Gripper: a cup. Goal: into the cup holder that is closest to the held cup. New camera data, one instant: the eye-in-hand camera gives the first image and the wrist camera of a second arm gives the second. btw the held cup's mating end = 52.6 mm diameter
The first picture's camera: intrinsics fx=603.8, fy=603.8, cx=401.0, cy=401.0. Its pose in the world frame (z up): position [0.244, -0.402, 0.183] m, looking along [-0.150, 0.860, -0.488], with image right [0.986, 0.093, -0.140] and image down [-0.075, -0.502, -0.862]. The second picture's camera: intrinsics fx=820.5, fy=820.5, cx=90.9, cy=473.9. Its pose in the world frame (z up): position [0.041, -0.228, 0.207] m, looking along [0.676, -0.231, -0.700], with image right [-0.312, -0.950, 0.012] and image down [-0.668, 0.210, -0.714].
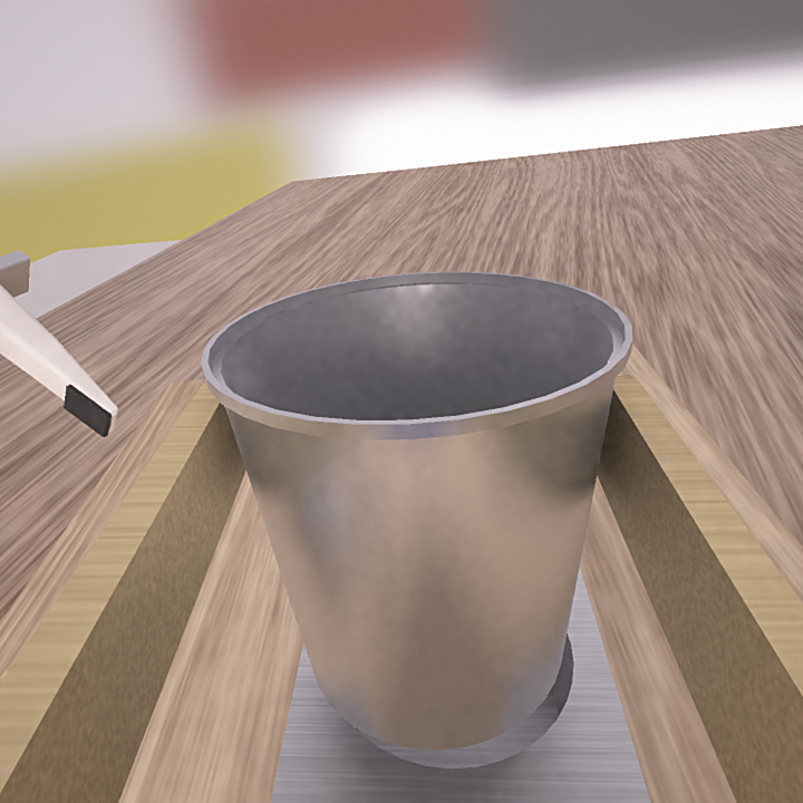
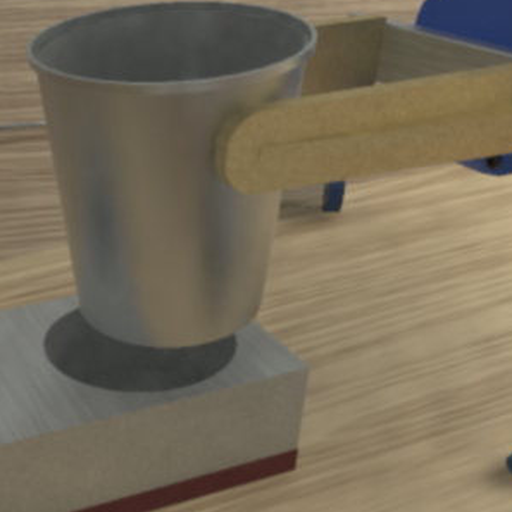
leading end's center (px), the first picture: (434, 630)
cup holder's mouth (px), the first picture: (446, 642)
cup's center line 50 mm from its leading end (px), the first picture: (420, 424)
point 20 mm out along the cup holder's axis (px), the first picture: (447, 581)
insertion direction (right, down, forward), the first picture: [0.03, 0.87, 0.50]
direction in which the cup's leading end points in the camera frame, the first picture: [0.07, 0.89, 0.44]
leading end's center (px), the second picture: (169, 296)
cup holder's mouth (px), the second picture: (139, 340)
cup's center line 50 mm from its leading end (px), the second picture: (169, 118)
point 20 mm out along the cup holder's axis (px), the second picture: (140, 277)
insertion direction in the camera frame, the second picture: [0.03, 0.78, 0.62]
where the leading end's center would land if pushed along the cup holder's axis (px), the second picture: (168, 339)
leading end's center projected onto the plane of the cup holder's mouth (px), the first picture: (434, 673)
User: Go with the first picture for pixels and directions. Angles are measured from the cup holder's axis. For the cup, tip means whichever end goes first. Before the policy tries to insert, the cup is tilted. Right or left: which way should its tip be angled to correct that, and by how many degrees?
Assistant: Left, 3 degrees
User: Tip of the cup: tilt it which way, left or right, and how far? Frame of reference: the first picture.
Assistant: 3° to the left
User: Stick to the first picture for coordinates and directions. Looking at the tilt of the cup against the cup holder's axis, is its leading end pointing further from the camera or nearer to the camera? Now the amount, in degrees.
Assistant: nearer, 3°
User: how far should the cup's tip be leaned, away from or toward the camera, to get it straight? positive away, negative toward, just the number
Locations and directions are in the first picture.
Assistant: +3°
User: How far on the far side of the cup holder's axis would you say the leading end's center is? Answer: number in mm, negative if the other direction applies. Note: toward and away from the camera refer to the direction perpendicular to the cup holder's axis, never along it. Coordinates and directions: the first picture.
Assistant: -8.1
